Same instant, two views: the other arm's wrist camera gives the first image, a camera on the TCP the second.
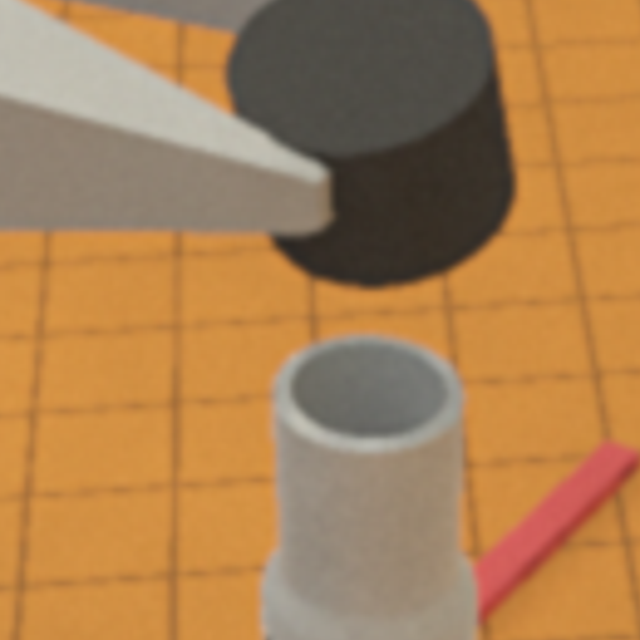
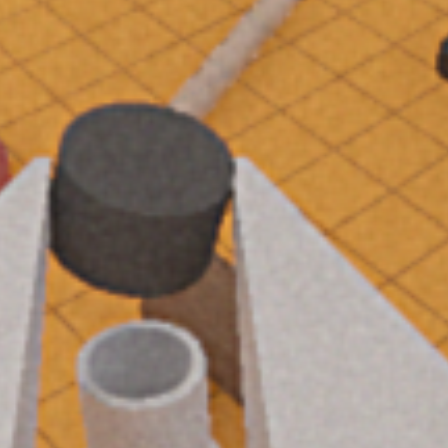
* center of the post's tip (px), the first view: (368, 389)
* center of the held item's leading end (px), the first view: (389, 198)
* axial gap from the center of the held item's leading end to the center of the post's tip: 20 mm

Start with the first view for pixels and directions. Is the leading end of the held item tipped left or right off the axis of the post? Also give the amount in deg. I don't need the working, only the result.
10 degrees right

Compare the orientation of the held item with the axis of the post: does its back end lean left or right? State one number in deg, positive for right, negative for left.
-10
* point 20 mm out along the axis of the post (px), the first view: (367, 193)
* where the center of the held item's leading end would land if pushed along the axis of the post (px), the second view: (140, 350)
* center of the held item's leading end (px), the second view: (129, 239)
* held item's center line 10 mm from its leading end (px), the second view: (142, 182)

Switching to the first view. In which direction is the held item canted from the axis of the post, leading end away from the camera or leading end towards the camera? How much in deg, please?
10 degrees away

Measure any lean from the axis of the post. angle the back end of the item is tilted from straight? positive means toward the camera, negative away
+10°
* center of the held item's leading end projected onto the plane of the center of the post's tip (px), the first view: (389, 398)
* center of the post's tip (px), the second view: (140, 362)
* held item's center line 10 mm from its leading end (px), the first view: (369, 102)
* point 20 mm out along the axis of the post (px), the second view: (128, 253)

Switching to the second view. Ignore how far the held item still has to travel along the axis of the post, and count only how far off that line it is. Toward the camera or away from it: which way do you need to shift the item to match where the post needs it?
Toward

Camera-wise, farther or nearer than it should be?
Farther

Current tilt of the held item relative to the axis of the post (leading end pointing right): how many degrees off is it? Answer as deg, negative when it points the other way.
-13
